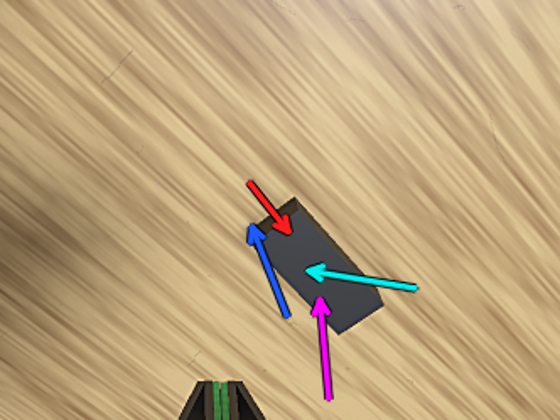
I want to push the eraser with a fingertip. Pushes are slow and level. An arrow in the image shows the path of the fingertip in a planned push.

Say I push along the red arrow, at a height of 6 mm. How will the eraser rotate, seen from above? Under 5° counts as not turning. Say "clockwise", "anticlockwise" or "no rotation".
no rotation
